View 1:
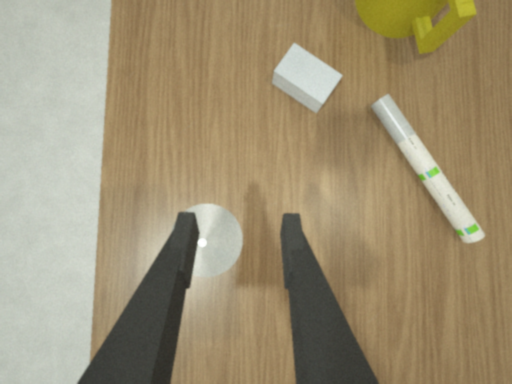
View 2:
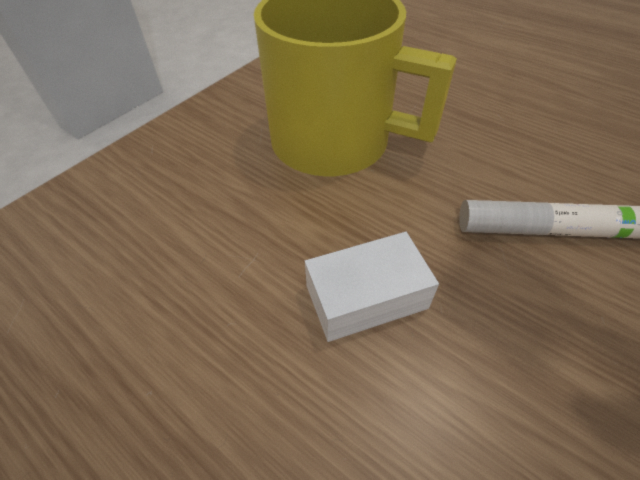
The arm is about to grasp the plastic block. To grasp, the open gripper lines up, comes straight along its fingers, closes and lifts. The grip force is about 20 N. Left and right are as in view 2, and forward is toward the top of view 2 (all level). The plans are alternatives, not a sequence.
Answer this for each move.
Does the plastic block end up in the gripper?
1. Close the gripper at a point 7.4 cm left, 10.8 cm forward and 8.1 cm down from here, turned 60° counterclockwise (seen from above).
Yes
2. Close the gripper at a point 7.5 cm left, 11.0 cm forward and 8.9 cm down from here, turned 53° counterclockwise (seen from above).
Yes
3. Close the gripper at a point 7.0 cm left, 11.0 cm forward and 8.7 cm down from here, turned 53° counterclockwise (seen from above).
Yes
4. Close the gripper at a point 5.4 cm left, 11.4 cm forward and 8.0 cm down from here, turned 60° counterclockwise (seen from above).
Yes
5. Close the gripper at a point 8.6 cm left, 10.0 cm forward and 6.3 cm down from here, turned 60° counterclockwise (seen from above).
No
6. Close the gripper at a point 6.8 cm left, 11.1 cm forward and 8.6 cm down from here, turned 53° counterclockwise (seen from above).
Yes
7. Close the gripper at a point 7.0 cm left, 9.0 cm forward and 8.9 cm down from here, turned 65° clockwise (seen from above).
No
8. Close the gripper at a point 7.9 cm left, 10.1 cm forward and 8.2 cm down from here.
No
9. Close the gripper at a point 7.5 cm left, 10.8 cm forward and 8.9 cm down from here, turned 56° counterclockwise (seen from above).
Yes
